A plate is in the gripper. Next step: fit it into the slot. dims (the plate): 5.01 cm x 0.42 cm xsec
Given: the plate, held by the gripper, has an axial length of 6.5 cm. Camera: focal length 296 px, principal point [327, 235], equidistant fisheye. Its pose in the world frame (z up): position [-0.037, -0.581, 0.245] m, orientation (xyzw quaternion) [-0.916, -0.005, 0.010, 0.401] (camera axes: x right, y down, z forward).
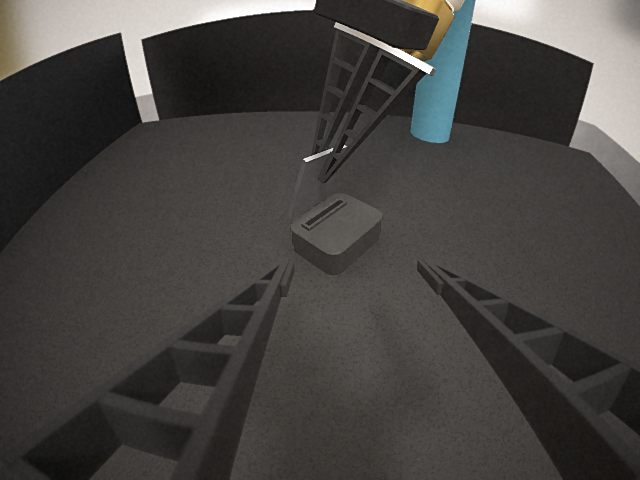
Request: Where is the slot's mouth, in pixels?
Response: [325, 211]
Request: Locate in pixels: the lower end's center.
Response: [308, 206]
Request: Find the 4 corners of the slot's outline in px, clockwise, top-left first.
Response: [304, 223], [339, 199], [343, 201], [309, 225]
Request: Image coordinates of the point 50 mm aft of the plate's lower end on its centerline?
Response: [321, 166]
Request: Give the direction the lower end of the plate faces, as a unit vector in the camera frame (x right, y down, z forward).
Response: [-0.27, 0.62, 0.73]
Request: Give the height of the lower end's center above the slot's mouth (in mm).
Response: 11 mm
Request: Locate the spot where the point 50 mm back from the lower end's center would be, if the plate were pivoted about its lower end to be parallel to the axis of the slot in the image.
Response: [305, 160]
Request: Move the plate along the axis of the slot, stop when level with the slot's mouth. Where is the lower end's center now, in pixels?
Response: [308, 215]
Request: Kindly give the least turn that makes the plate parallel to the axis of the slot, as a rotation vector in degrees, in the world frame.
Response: [-7, -17, 0]
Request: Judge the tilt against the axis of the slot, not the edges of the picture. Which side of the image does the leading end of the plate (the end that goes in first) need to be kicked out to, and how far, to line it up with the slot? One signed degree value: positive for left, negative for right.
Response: -16°
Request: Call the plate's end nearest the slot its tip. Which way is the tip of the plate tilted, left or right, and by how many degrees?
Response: Left, 16 degrees
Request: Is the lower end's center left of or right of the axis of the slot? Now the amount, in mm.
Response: Left, 16 mm
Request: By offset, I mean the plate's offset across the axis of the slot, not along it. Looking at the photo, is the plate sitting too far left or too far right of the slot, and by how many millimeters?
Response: Too far left, 16 mm
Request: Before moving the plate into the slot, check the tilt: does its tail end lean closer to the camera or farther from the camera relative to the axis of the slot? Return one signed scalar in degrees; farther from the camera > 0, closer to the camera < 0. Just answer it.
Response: -8
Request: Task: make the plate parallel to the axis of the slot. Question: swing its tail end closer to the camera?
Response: No
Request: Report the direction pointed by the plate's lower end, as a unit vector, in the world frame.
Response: [-0.29, 0.11, -0.95]
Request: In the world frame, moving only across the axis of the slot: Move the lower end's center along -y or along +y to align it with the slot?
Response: +y
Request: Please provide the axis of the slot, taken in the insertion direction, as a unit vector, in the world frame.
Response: [0.00, 0.00, -1.00]
